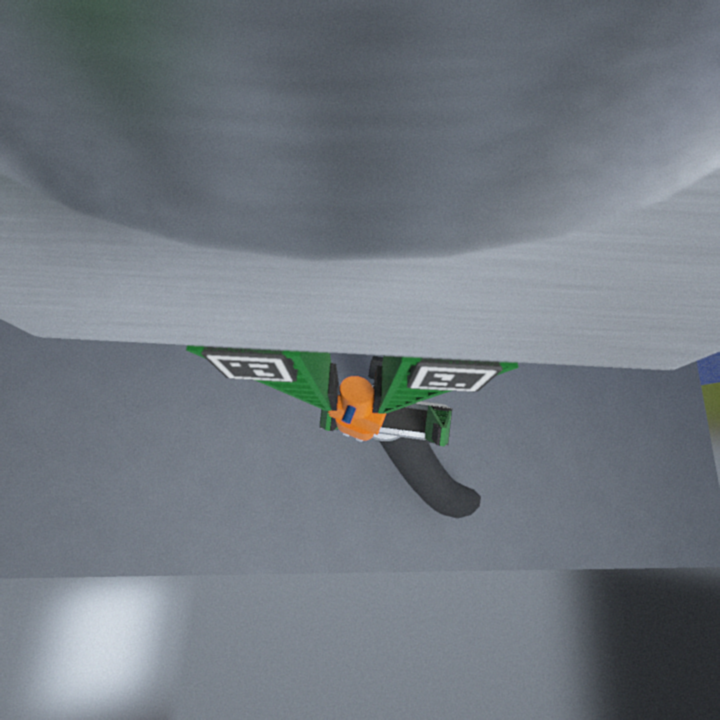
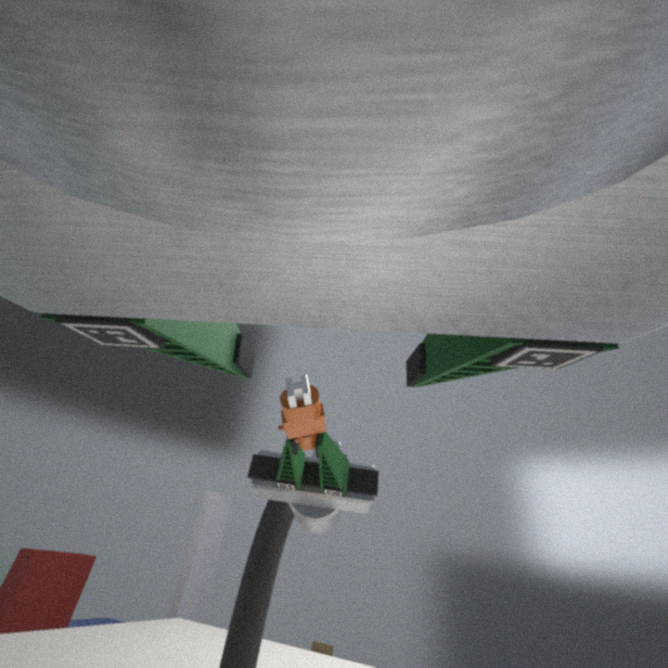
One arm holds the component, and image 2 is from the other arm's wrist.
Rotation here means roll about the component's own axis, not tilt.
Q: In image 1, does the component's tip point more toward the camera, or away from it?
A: away

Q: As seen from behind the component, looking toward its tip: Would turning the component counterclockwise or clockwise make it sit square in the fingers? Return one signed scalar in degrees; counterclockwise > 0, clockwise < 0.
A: 19

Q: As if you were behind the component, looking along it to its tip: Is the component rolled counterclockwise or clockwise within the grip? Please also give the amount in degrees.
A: clockwise, 19°
